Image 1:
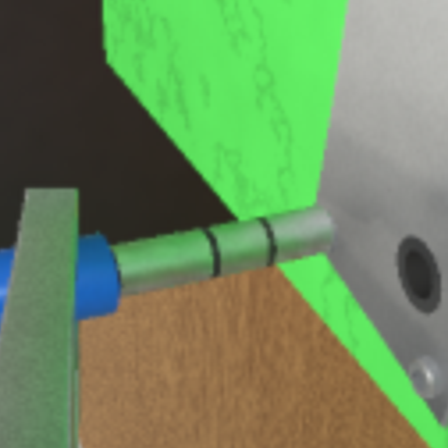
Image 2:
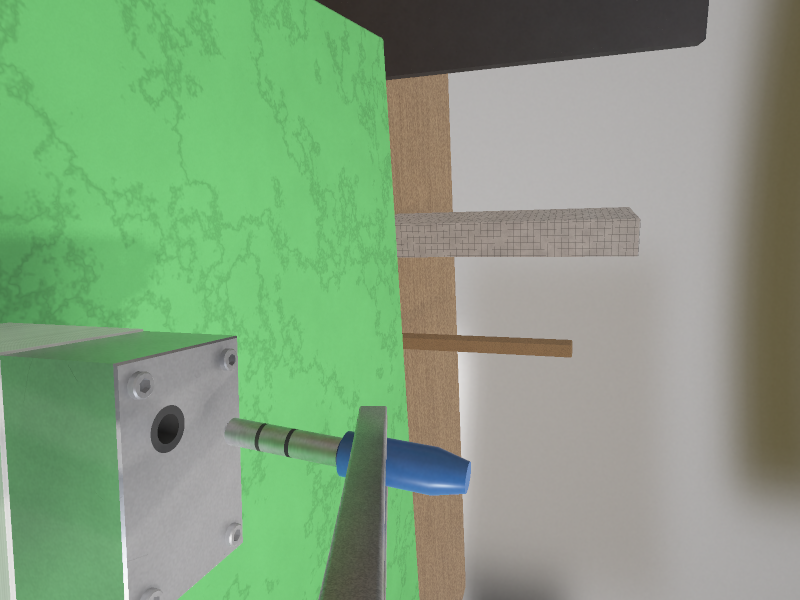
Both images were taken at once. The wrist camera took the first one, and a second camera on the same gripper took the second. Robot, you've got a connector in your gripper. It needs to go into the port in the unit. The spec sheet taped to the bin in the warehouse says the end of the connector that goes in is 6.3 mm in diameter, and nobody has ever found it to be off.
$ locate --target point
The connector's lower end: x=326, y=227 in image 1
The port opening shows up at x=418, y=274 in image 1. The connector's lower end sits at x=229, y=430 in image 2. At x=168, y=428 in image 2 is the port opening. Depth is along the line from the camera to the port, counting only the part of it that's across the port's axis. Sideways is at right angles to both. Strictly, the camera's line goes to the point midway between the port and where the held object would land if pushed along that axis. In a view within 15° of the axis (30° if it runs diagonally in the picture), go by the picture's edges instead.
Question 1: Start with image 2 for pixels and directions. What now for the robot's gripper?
Tilt the connector's tail end 4° toward the top of the picture, pivoting on its leading end. Move the connector 1.2 mm toward the bottom of the picture and 10.1 mm nearer to the camera. Then guide it straight in.
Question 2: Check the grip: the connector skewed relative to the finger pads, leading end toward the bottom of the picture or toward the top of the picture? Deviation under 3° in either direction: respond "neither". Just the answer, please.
neither
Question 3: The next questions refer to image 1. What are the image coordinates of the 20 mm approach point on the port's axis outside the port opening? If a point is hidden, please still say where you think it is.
x=279, y=318
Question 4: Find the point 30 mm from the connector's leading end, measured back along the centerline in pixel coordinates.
x=105, y=273
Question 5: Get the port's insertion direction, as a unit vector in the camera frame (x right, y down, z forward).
[0.95, -0.16, 0.26]
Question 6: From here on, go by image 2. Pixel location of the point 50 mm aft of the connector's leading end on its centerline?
x=434, y=470
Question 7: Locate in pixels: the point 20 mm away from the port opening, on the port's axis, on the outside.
x=245, y=437
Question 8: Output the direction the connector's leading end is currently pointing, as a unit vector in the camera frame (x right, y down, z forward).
[-0.95, -0.10, 0.30]
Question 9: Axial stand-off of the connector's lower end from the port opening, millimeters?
8.8 mm
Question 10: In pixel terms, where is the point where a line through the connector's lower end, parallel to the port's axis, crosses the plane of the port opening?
x=198, y=427
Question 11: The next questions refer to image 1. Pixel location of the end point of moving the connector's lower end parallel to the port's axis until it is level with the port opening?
x=384, y=210
